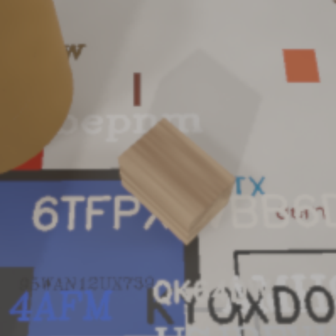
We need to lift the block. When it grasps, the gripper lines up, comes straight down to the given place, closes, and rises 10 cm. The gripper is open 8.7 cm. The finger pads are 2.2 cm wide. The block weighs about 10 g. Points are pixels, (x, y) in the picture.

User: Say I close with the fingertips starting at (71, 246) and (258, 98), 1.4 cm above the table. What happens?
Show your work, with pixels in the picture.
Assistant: Way in: clear.
The fingers overlap it by 0.9 cm from their tips.
Width at the pads: 2.1 cm
Once gripped, the pads press on it head-on.
Weight: about 10 g
Center of mass: (175, 181), 0.4 cm horizontally from the middle of where it's gripped
The pads can hold that.
Answer: It's held firmly, and lifts cleanly.
